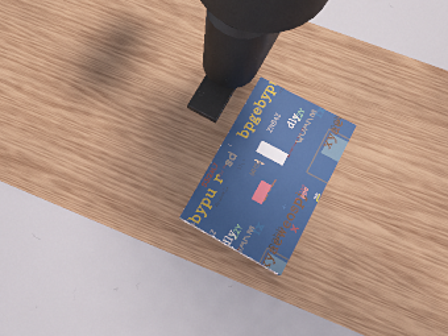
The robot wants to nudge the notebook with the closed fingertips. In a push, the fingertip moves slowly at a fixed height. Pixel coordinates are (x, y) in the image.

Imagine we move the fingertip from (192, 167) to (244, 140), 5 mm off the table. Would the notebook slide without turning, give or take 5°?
No.
